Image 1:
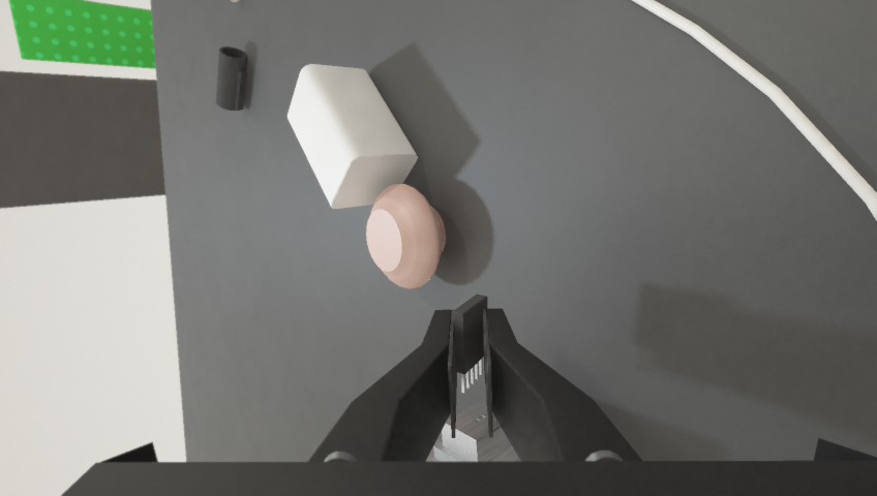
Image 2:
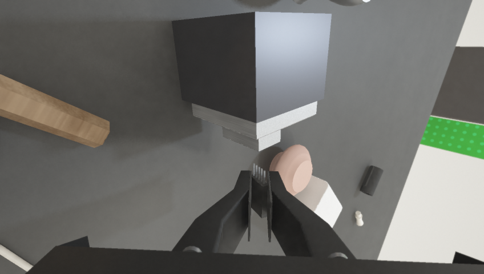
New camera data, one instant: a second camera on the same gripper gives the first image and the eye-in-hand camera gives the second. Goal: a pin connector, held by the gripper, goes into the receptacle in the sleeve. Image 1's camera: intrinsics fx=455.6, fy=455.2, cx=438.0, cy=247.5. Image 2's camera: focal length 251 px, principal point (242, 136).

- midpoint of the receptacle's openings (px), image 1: (488, 413)
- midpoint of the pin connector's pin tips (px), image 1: (472, 383)
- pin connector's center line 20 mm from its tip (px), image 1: (470, 319)
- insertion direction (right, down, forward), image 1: [0.08, 0.98, 0.16]
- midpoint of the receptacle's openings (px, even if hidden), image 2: (250, 139)
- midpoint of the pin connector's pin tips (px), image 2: (258, 166)
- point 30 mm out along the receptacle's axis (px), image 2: (251, 190)
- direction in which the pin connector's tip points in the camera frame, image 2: [0.00, -0.96, -0.28]
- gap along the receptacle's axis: 12.5 mm
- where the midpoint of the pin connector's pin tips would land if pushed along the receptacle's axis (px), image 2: (258, 143)
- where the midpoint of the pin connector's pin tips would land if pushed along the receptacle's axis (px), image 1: (475, 423)
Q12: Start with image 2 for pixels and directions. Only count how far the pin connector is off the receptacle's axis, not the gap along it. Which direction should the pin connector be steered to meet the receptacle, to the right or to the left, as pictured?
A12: It should be steered to the left.
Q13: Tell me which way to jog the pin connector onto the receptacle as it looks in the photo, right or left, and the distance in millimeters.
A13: Left, 3.8 millimeters
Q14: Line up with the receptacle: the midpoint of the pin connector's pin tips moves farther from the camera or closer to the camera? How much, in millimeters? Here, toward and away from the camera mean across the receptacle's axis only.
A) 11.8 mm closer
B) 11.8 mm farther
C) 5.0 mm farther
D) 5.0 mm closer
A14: C
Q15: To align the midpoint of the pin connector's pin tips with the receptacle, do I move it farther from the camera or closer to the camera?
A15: farther
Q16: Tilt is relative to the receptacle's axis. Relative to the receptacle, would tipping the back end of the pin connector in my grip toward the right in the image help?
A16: Yes
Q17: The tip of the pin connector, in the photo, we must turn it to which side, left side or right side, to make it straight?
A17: left
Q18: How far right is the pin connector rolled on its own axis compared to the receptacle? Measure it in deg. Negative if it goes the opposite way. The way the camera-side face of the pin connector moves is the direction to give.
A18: -16
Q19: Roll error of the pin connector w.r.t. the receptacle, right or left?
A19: left
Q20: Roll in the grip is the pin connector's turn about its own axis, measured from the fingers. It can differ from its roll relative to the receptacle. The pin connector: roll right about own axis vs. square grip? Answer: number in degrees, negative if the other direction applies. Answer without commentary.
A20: +30
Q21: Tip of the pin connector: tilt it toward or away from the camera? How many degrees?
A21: Toward, 7°
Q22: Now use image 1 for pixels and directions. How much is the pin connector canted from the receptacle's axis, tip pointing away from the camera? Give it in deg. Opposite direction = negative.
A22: +7
